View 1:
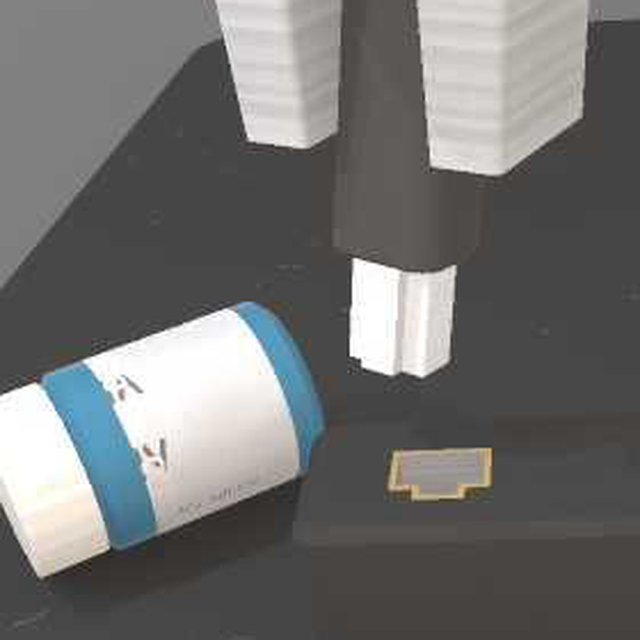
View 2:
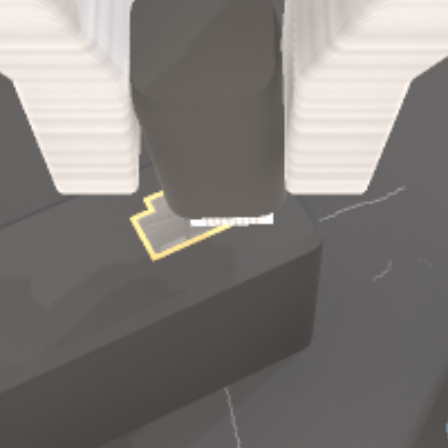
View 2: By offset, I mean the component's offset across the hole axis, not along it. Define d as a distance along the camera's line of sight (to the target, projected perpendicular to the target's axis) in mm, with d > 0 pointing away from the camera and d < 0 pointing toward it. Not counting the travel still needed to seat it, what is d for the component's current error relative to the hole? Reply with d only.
-5
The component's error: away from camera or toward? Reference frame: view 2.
Toward the camera.
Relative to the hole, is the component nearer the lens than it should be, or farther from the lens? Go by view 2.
Nearer
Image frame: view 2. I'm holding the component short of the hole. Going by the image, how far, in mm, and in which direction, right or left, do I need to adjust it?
8 mm, left
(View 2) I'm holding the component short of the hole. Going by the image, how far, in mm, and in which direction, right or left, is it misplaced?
8 mm, right
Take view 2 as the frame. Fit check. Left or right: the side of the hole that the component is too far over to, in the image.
Right
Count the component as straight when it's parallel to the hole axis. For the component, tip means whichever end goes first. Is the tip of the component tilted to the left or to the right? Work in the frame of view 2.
The tip is tilted to the right.
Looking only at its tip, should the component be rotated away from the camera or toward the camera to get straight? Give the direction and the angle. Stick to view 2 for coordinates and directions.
Toward the camera, 14°
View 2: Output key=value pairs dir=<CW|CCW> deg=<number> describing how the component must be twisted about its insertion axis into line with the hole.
dir=CCW deg=27
